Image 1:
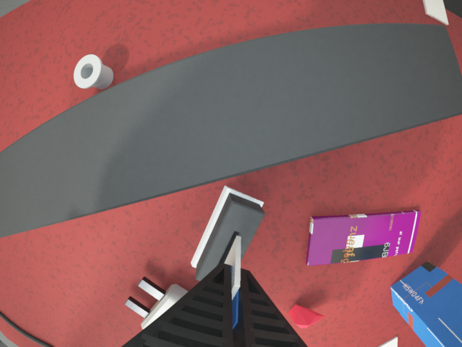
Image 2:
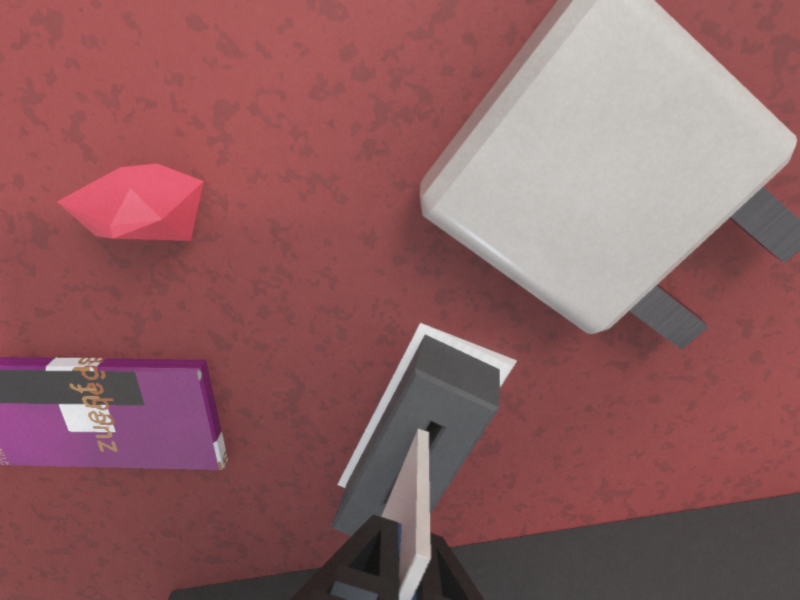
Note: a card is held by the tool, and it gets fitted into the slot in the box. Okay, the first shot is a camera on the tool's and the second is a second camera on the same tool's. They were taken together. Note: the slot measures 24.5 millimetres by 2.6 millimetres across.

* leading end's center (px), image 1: (230, 255)
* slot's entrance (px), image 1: (227, 253)
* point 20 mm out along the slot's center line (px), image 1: (230, 276)
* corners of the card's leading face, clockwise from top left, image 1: (236, 235), (241, 236), (224, 273), (220, 271)
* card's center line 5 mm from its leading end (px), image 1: (229, 261)
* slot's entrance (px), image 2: (410, 468)
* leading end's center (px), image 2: (402, 479)
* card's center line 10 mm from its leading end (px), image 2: (400, 514)
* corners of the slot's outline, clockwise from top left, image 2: (430, 422), (442, 428), (393, 509), (382, 504)
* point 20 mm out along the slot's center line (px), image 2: (392, 550)
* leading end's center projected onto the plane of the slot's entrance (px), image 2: (404, 469)
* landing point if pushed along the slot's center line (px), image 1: (229, 252)
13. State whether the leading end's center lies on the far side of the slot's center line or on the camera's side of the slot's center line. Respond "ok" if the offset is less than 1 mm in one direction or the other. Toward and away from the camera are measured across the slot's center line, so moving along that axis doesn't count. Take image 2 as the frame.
ok
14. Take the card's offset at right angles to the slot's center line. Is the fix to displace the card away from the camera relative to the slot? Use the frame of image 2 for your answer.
No
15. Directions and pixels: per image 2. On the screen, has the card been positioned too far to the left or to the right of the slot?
It has been positioned too far to the left.
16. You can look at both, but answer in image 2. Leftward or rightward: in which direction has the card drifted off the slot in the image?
Leftward
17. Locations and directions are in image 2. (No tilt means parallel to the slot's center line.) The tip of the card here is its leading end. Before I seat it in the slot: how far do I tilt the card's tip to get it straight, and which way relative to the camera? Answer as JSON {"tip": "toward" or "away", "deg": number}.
{"tip": "toward", "deg": 8}
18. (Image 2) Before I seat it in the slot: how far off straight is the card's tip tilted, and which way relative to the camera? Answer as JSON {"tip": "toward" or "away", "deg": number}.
{"tip": "away", "deg": 8}
